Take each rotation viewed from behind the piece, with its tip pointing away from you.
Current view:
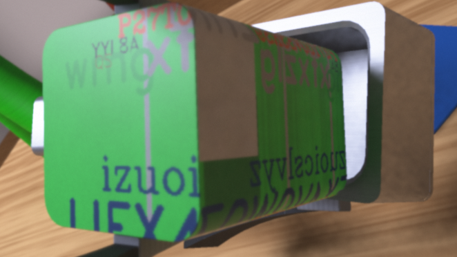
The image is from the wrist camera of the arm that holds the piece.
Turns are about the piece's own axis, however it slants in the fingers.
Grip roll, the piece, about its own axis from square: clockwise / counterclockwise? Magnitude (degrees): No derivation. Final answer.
counterclockwise, 2°
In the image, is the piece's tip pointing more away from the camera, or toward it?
away
